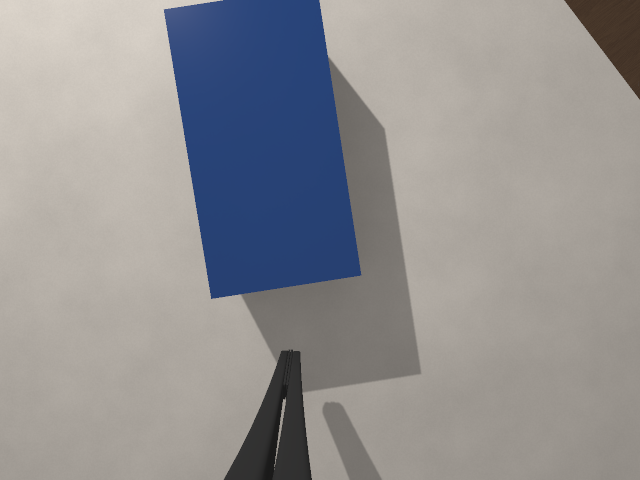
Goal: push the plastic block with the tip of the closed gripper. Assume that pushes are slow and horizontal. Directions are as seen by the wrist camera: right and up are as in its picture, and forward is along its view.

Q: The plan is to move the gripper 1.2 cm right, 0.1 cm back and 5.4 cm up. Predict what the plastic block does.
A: It slides, and turns counterclockwise by about 10° (seen from above).

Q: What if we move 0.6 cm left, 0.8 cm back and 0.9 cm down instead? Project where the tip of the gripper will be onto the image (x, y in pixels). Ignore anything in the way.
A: (274, 386)

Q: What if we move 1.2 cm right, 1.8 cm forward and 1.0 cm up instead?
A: (318, 321)
